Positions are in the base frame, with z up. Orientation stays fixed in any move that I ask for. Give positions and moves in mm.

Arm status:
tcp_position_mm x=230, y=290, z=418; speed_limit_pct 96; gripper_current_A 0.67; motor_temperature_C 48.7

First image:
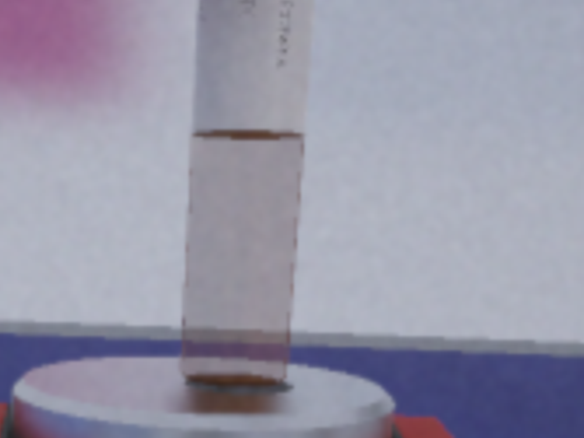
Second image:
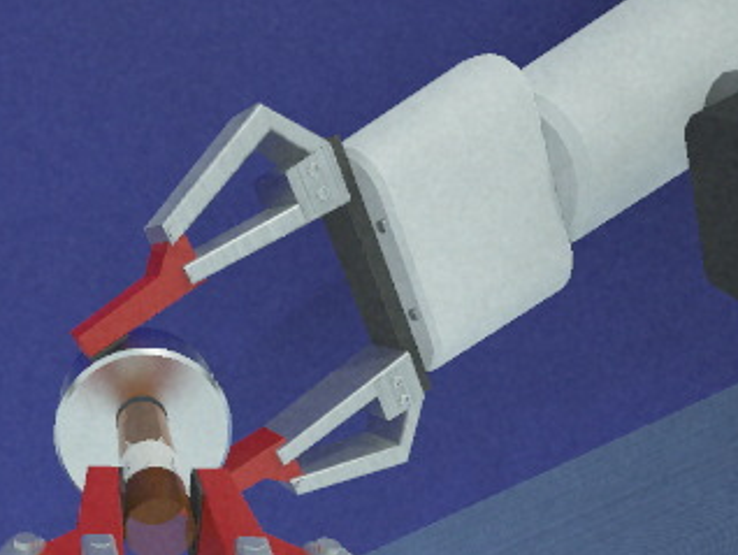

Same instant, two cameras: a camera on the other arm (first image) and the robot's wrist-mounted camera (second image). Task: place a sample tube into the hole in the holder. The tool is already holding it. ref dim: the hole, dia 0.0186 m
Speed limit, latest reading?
96%
